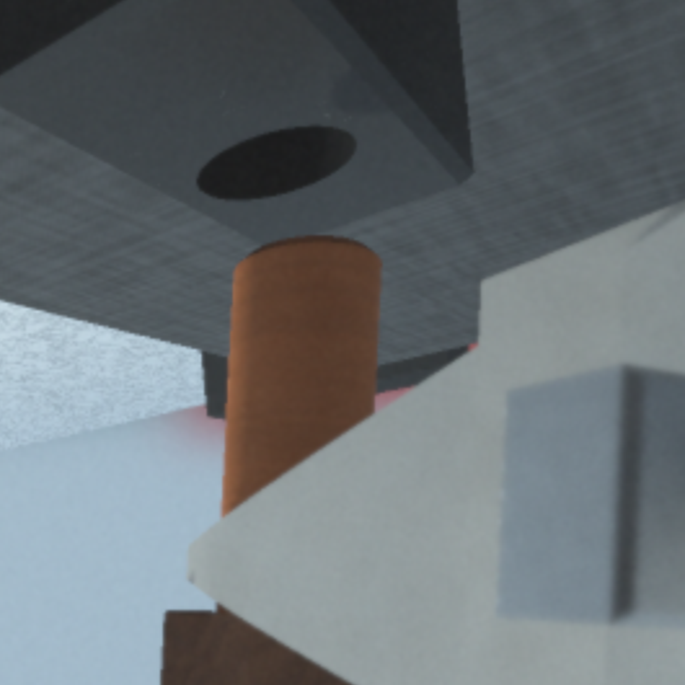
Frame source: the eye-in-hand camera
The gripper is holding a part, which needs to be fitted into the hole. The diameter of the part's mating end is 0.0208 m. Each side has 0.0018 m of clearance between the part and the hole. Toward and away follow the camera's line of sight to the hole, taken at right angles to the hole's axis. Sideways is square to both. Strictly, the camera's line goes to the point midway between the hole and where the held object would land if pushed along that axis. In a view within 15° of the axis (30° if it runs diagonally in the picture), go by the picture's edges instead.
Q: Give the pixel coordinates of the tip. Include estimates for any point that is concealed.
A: [306, 259]
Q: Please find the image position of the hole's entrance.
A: [274, 166]
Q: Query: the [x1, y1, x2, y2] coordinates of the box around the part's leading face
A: [245, 235, 370, 280]
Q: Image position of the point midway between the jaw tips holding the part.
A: [270, 568]
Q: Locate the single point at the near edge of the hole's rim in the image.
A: [270, 132]
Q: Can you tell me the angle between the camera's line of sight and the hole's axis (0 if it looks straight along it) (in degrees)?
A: 67.3°
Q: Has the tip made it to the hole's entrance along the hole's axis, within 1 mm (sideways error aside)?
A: no
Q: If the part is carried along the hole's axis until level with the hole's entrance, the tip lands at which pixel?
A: [294, 136]
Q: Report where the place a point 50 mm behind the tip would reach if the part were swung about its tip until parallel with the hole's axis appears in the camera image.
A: [338, 593]
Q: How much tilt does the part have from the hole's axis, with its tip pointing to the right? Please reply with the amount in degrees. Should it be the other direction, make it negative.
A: +7.9
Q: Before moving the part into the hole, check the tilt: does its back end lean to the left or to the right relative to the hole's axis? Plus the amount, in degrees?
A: left, 7.9°
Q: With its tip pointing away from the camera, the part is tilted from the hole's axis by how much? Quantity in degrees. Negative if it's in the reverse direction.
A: +3.8
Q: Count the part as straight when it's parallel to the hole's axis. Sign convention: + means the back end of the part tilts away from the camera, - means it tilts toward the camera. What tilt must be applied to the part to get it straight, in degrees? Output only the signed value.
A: +3.8
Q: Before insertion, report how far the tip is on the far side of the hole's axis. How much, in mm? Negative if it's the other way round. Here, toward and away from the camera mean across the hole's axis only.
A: -8.7
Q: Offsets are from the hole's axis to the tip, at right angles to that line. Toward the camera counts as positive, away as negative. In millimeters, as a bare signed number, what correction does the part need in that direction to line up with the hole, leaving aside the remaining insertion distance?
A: -8.7
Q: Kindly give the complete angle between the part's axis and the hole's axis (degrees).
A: 8.7°
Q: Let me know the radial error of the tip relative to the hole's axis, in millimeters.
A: 9.3 mm
